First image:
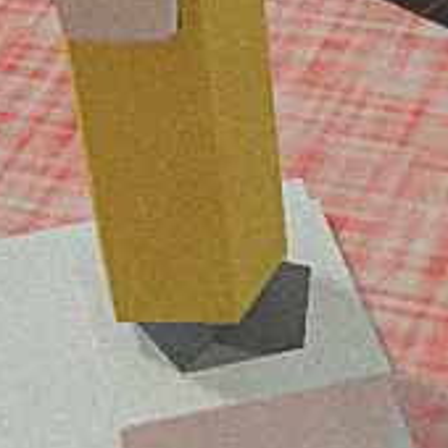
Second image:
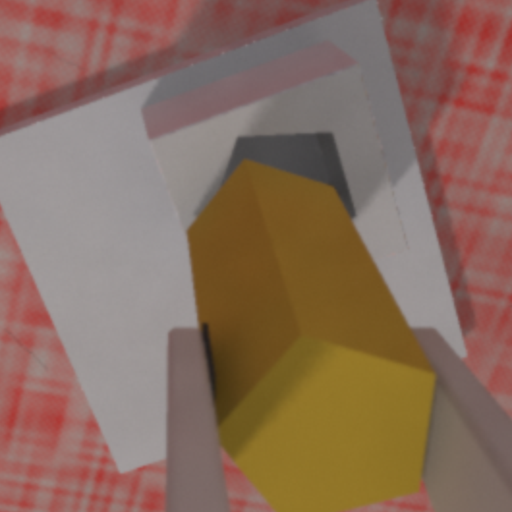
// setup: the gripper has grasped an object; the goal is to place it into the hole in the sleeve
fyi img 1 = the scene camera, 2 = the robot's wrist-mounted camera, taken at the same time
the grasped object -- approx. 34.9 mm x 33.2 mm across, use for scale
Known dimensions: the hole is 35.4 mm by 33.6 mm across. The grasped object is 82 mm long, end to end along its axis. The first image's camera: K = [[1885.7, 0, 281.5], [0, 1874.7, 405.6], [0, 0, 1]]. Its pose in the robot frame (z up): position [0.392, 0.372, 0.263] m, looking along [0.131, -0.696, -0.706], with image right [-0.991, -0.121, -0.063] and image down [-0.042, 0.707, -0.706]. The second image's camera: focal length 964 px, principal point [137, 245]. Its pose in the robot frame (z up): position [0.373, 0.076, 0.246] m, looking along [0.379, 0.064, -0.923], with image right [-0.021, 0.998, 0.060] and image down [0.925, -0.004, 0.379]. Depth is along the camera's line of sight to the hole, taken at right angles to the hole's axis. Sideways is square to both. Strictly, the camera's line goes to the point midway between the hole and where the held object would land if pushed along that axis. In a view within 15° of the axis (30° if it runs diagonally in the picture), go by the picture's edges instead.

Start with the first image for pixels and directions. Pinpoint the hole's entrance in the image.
[224, 306]

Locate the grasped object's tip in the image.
[189, 271]

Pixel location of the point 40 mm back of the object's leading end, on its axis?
[162, 81]

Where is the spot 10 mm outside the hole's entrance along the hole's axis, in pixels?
[219, 264]

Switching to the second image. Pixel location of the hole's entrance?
[283, 196]

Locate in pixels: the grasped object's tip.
[265, 230]

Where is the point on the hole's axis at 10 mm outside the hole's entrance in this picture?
[292, 211]

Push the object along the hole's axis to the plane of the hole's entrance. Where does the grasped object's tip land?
[262, 223]

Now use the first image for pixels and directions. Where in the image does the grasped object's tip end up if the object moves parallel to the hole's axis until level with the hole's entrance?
[191, 288]

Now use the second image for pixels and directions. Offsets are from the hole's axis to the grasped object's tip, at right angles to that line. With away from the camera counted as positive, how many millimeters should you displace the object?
-3.5 mm

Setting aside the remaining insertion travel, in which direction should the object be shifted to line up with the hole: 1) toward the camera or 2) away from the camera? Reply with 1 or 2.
1

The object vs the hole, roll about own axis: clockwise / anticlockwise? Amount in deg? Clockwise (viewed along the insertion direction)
Clockwise, 20°

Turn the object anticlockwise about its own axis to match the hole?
Yes

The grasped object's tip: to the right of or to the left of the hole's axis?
Left

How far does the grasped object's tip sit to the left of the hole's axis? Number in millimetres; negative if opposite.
+7.3

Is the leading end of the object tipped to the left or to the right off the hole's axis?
Right
